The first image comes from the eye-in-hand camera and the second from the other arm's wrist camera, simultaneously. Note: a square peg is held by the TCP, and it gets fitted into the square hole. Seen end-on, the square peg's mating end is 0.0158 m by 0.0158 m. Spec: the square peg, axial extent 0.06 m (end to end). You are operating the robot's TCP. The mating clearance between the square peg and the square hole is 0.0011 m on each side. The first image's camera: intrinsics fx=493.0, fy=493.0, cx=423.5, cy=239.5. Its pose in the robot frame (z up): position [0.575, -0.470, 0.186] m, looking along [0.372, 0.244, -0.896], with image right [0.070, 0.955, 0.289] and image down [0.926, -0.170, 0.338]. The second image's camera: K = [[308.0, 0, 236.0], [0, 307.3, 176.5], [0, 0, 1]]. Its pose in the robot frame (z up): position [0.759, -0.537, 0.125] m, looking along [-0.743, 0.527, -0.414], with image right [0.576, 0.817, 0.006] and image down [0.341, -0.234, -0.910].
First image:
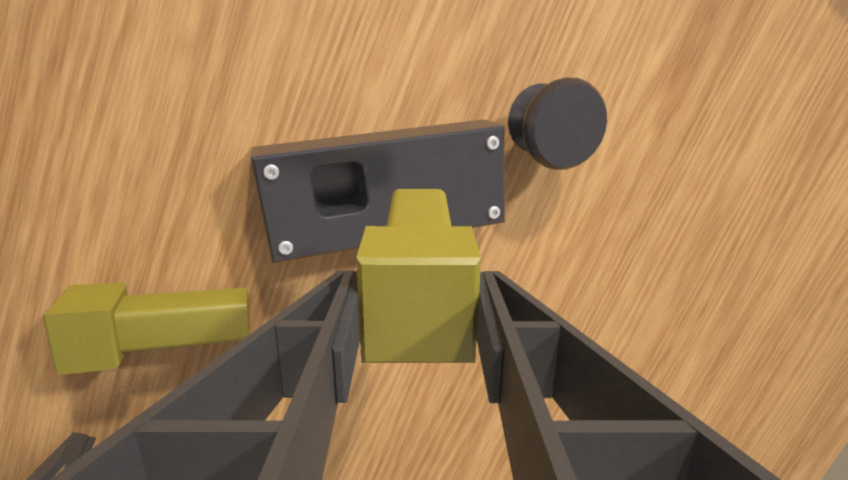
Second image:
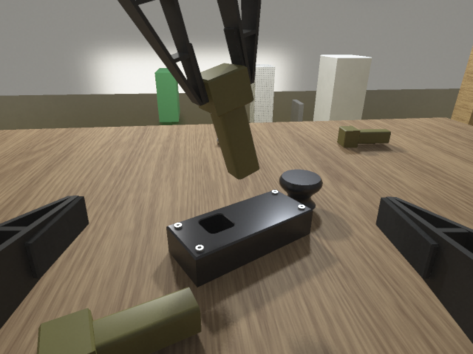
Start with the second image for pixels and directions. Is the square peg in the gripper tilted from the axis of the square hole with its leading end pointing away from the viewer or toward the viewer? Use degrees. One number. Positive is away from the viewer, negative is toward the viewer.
8.3
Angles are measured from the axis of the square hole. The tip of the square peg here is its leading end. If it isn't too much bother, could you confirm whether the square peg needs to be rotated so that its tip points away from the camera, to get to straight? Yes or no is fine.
No
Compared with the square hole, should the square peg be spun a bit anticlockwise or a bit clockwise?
anticlockwise
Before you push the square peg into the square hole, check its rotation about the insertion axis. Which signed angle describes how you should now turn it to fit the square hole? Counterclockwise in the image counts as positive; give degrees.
+4.6°
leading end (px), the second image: [243, 169]
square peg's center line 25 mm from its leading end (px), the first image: [418, 245]
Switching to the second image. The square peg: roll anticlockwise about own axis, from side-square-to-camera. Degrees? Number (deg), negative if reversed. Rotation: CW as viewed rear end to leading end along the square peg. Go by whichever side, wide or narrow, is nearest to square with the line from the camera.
24.8
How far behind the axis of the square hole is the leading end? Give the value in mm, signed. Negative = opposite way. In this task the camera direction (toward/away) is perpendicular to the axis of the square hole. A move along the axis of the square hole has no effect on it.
8.7
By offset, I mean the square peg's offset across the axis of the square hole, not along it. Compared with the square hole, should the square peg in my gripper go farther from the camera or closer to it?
It should go closer to the camera.
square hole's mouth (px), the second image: [216, 222]
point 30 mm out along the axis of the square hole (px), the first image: [354, 215]
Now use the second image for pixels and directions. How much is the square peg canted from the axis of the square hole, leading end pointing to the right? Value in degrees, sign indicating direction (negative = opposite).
14.1
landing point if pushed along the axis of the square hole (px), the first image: [393, 188]
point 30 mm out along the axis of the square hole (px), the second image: [215, 179]
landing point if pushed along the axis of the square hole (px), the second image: [242, 215]
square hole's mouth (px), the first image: [340, 190]
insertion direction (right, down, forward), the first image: [-0.29, -0.34, 0.90]
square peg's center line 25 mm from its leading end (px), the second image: [233, 133]
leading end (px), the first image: [419, 214]
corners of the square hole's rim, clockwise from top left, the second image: [196, 220], [220, 212], [236, 224], [211, 234]
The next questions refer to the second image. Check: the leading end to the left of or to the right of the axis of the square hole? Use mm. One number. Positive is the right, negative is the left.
16.7
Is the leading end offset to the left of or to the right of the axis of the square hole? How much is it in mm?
16.7 mm right
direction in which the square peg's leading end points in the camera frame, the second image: [0.23, 0.81, 0.53]
